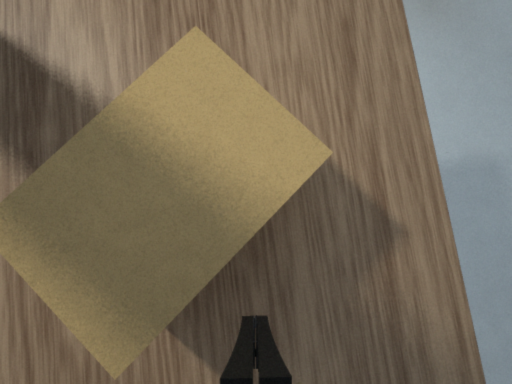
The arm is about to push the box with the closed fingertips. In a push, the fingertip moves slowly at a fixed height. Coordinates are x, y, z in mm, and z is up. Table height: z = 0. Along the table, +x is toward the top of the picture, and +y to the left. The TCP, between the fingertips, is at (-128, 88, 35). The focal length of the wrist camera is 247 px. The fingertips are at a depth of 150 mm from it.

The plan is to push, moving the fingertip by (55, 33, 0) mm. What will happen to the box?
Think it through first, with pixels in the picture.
The push goes from (255, 327) to (202, 235).
In the picture, it goes mostly up.
The center of mass is at (176, 194).
The push's line passes through the center of mass.
Pushing up, through the center of mass, slides it with almost no turn.
Answer: It slides along with almost no turn.

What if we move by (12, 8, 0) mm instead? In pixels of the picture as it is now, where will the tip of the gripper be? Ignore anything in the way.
(241, 306)

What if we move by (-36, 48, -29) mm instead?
(186, 364)

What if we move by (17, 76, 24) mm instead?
(108, 313)
